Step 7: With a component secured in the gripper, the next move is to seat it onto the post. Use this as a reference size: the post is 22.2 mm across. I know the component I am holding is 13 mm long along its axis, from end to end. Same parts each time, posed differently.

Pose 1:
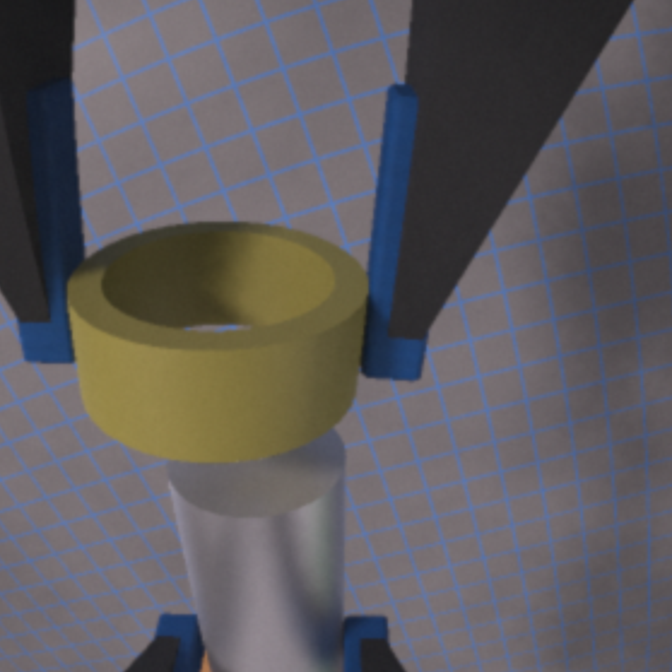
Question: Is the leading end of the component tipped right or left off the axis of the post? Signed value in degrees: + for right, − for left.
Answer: -4
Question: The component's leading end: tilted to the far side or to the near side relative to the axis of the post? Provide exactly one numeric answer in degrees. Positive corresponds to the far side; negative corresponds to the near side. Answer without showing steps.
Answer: 1
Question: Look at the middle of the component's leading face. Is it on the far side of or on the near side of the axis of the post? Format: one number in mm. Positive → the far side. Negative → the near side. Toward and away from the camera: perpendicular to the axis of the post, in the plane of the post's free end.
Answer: 0.7
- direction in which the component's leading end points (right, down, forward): [-0.08, 0.74, 0.67]

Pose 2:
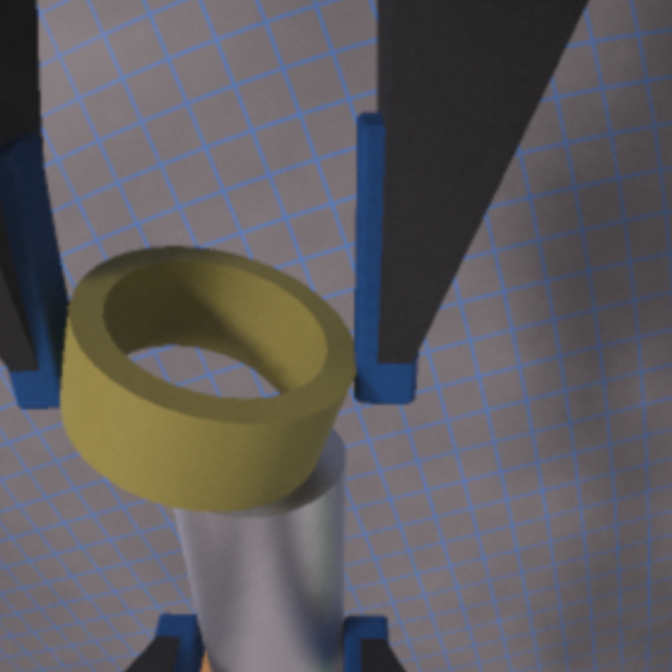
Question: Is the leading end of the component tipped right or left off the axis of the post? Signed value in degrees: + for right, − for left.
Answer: -17
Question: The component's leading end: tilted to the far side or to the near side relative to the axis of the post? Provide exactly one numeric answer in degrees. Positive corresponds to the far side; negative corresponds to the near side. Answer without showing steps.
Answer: 8
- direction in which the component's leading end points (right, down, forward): [-0.32, 0.65, 0.69]

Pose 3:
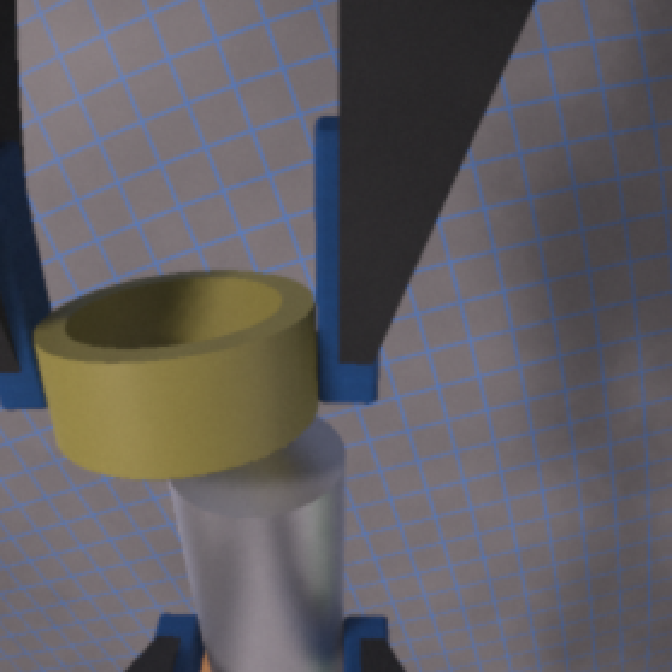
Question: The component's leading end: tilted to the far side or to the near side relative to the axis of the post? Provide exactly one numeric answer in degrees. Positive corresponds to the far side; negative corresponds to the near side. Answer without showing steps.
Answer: -9
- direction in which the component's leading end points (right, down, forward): [0.03, 0.84, 0.55]

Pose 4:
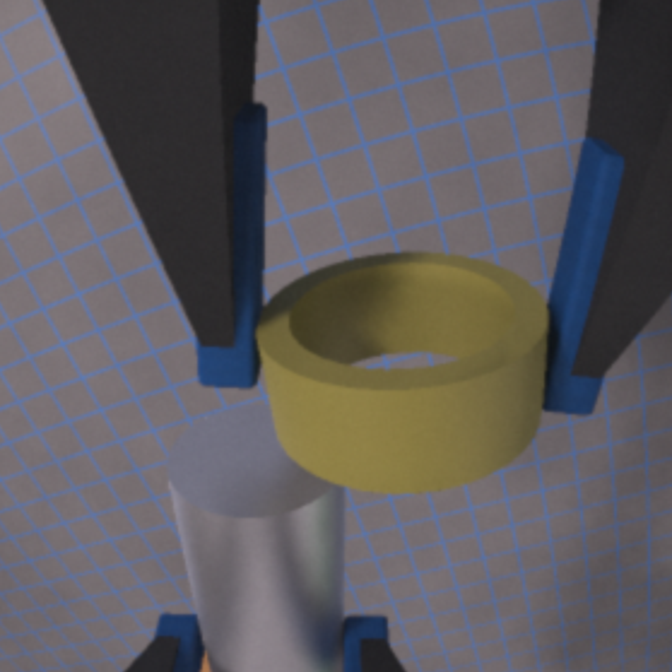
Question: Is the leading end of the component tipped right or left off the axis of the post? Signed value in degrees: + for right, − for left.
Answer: 6
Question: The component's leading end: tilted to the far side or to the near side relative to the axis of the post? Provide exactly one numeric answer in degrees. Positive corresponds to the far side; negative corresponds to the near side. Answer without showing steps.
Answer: 0
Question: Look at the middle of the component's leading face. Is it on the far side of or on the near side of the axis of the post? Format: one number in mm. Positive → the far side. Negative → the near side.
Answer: 0.6
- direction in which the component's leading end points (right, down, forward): [0.11, 0.74, 0.67]

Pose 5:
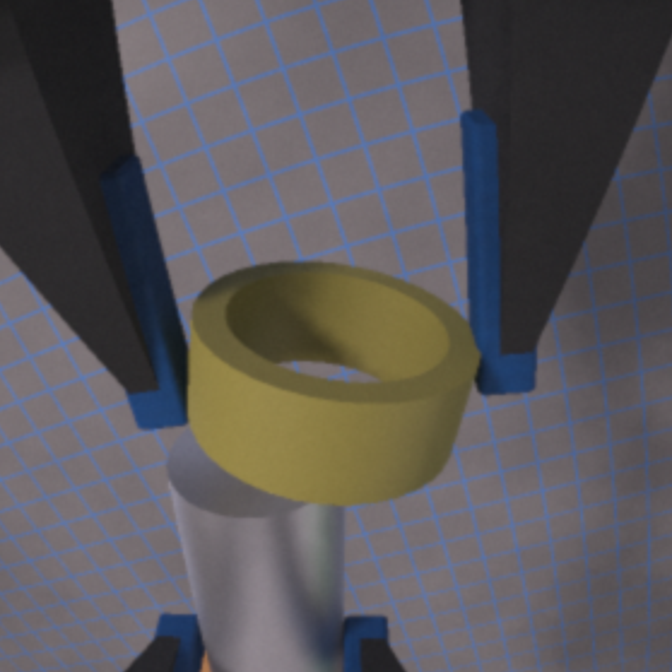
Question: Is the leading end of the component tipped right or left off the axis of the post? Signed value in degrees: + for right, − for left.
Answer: -8
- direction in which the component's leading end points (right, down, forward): [-0.14, 0.74, 0.66]

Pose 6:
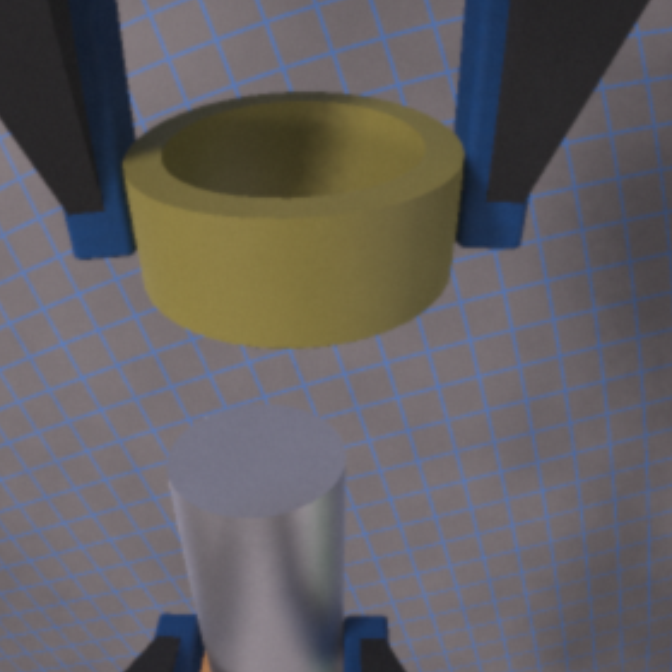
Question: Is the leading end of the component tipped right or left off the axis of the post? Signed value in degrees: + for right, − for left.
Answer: 1
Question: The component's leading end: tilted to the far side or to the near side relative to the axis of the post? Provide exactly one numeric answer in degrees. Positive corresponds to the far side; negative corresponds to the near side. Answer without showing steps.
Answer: 8
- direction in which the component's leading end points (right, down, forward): [0.00, 0.64, 0.77]

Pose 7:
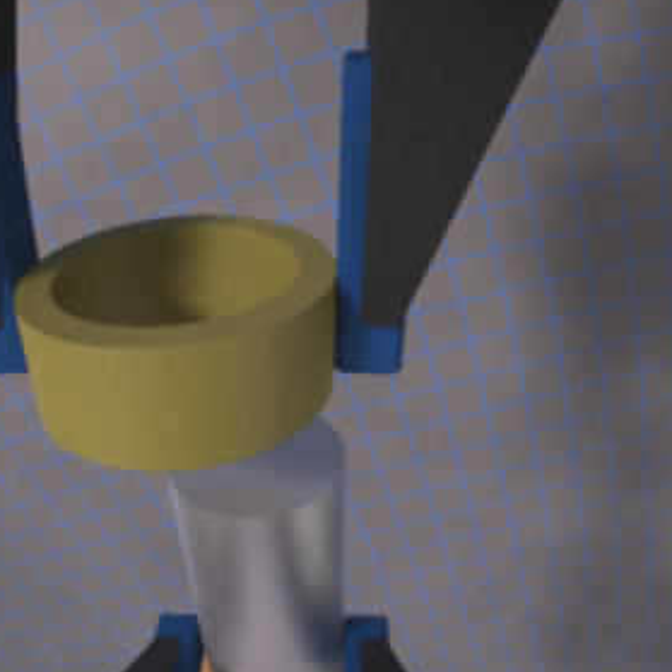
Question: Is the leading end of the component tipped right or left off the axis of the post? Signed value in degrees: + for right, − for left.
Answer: -2
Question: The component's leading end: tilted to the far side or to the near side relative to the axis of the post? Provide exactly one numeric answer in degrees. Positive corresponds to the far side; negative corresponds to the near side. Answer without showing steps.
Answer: 0
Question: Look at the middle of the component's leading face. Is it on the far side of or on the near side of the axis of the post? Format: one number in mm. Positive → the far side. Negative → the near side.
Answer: -3.8
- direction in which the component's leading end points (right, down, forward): [-0.03, 0.75, 0.66]
